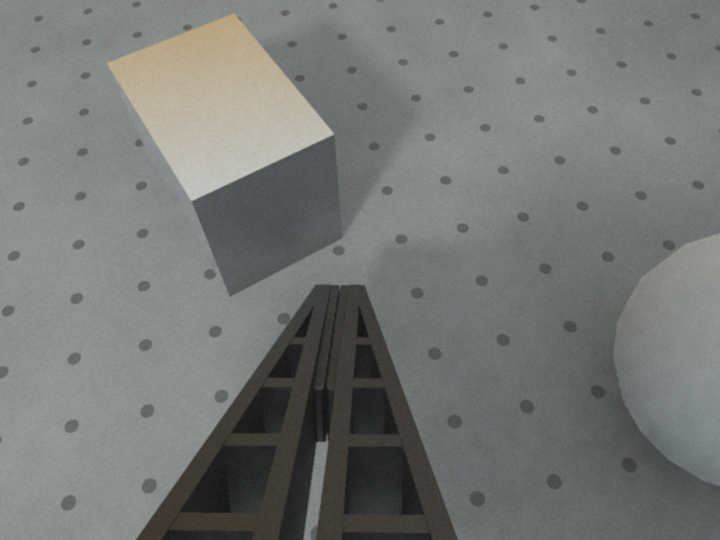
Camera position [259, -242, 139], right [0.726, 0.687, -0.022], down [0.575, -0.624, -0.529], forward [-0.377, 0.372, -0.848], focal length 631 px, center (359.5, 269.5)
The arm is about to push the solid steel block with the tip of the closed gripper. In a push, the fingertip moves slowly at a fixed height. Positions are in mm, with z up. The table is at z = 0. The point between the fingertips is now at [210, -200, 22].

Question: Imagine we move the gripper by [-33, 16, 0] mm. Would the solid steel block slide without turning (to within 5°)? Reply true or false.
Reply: false

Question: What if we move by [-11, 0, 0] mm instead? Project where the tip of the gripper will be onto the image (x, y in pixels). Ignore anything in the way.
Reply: [304, 276]

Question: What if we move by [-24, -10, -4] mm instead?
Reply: [233, 278]

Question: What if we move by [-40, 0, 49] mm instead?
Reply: [158, 26]

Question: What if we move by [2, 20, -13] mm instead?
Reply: [409, 283]

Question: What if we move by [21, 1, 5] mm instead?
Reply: [420, 356]

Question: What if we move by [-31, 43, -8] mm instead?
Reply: [371, 147]
